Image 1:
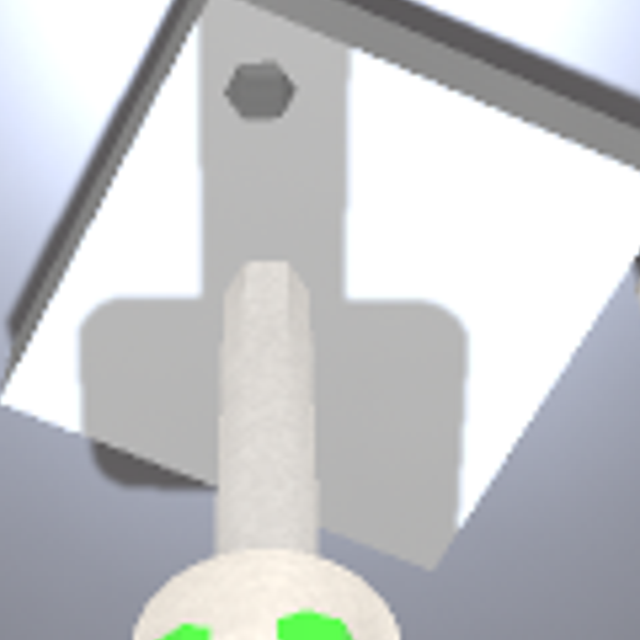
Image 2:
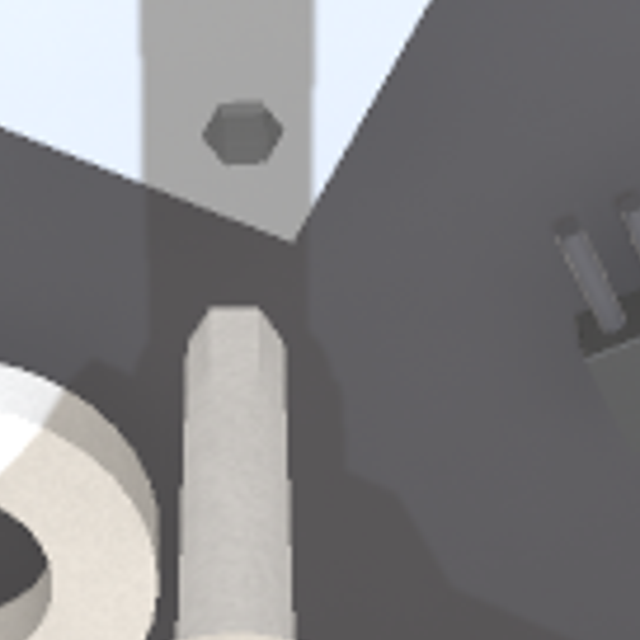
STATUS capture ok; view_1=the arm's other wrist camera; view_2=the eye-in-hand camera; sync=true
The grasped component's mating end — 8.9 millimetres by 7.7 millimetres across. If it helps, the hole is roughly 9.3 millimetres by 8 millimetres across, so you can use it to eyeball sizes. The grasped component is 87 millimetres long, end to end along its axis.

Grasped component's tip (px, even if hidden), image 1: (266, 290)
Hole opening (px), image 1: (260, 91)
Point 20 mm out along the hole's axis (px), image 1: (257, 179)
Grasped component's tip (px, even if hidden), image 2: (235, 339)
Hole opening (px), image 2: (242, 133)
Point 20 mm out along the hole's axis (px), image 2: (246, 236)
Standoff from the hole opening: 39.0 mm
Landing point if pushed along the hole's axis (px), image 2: (230, 122)
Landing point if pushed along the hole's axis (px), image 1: (271, 101)

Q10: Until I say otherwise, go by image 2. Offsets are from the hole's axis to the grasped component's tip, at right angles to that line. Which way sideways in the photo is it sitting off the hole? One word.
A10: left

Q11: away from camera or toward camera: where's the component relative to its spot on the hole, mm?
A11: toward camera, 1.4 mm

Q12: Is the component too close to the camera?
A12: Yes.

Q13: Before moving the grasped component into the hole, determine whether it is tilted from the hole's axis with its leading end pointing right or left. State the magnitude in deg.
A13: 1° right

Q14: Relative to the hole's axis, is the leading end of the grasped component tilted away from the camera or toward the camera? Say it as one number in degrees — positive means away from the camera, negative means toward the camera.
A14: 0

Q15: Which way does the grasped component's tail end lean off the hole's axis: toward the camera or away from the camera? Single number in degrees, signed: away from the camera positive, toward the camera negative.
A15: 0
